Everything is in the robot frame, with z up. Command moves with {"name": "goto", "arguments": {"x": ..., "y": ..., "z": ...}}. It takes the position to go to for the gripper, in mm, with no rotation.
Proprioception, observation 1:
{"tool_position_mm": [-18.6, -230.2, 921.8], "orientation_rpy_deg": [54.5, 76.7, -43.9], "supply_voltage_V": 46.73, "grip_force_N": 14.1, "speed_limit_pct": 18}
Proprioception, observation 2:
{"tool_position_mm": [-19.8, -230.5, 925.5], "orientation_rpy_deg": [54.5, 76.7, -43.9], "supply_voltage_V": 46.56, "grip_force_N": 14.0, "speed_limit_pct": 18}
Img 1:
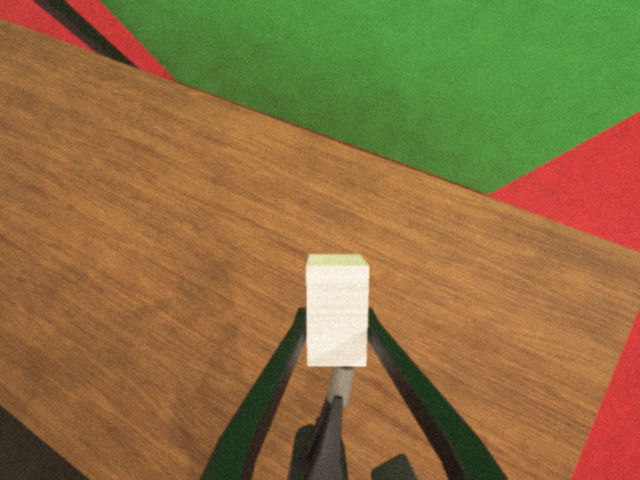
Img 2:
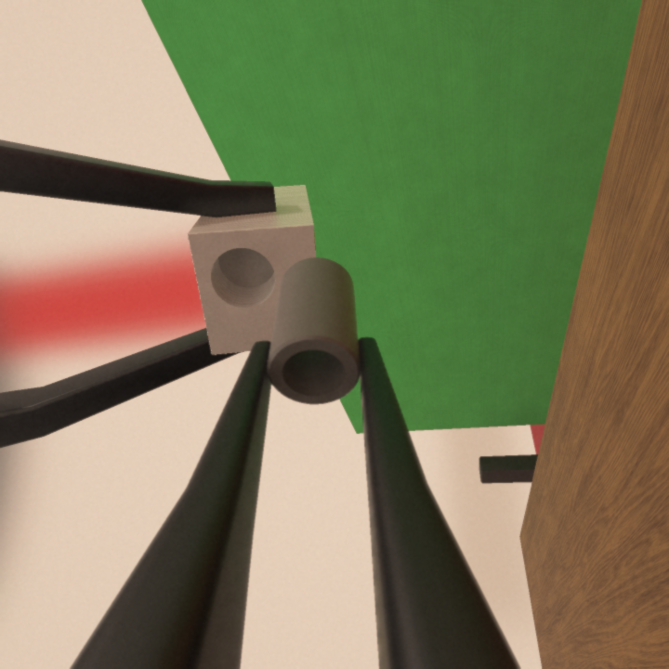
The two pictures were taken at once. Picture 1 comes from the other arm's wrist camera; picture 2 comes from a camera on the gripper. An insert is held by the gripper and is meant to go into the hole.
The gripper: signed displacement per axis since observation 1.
[-1.2, -0.3, 3.7]
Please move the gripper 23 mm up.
{"name": "goto", "arguments": {"x": -19.8, "y": -230.5, "z": 948.5}}
